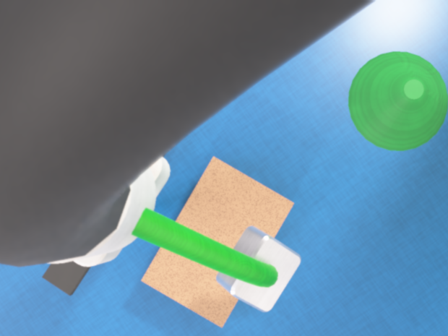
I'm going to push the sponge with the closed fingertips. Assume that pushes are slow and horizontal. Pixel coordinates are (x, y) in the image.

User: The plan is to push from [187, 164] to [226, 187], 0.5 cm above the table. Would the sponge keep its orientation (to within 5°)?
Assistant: No
